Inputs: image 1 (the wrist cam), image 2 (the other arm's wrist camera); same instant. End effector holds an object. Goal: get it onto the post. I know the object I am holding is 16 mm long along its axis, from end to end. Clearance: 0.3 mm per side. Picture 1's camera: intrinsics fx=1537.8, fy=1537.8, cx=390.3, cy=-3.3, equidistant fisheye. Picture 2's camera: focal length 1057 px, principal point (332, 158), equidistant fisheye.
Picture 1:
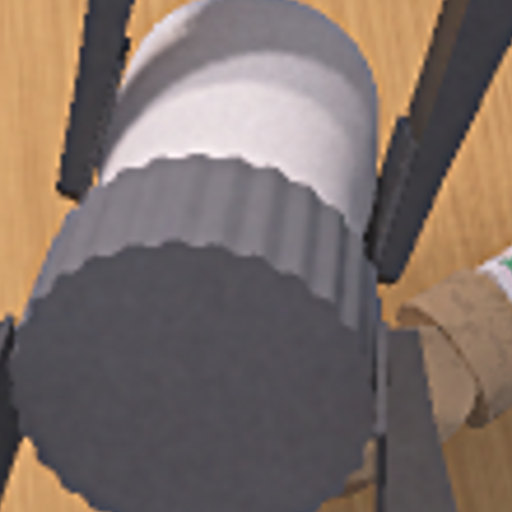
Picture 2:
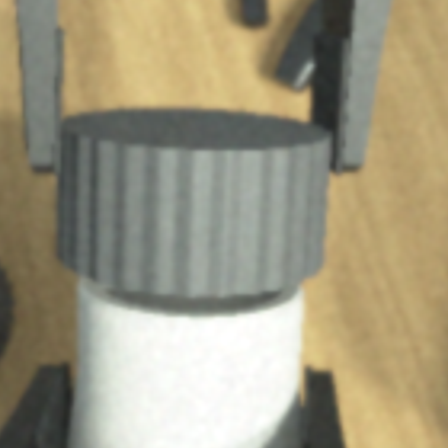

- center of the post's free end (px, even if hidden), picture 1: (213, 284)
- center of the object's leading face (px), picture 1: (211, 304)
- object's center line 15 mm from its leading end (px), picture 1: (192, 394)
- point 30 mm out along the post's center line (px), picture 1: (173, 474)
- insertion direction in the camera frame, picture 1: [0.01, -0.36, 0.93]
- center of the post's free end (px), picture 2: (190, 282)
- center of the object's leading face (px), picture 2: (190, 255)
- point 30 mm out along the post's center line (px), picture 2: (200, 38)
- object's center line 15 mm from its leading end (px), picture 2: (194, 134)
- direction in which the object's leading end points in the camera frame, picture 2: [-0.06, 0.98, 0.17]
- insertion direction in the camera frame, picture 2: [-0.06, 0.98, 0.18]
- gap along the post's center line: 3.4 mm
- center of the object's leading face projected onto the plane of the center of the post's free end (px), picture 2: (189, 281)
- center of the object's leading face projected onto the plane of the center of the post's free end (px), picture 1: (214, 285)
